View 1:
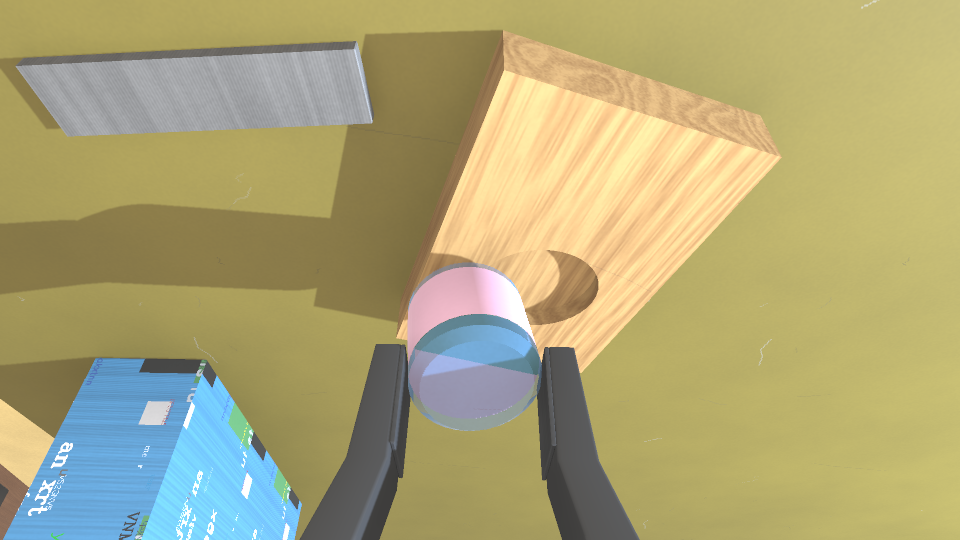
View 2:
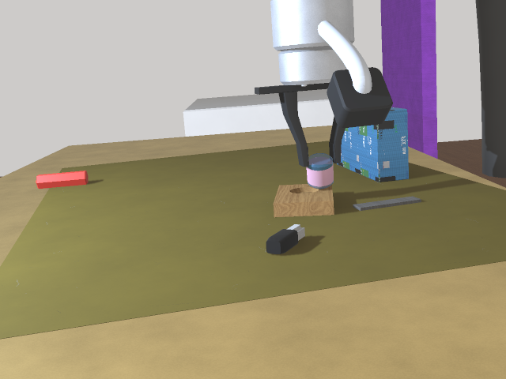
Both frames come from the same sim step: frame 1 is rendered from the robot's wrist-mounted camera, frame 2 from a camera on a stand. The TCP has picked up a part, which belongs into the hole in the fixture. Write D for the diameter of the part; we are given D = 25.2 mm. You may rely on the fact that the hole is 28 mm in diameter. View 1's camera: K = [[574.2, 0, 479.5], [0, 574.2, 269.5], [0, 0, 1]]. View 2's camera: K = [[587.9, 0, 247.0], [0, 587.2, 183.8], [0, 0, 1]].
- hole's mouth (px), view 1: (537, 290)
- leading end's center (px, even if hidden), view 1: (464, 307)
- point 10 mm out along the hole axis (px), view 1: (539, 326)
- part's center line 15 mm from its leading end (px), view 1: (470, 348)
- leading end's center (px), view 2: (320, 182)
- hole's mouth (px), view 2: (304, 190)
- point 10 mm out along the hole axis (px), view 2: (303, 180)
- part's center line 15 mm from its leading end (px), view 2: (319, 169)
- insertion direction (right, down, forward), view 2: [0.07, 0.98, 0.19]
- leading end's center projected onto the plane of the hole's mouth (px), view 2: (320, 188)
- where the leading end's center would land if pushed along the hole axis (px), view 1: (465, 288)

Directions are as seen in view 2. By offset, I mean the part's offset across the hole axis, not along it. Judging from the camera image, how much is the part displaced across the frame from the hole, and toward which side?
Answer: 16.1 mm toward the right

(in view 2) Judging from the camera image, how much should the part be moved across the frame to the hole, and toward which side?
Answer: 16.1 mm toward the left

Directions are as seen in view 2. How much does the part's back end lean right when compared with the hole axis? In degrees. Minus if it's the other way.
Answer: -1

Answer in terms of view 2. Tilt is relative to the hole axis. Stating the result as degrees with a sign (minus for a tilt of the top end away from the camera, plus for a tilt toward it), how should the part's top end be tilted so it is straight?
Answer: -22°

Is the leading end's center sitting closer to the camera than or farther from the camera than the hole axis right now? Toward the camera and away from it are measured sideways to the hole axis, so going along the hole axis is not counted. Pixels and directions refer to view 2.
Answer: farther

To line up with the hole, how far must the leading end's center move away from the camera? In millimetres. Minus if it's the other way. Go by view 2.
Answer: -4.4
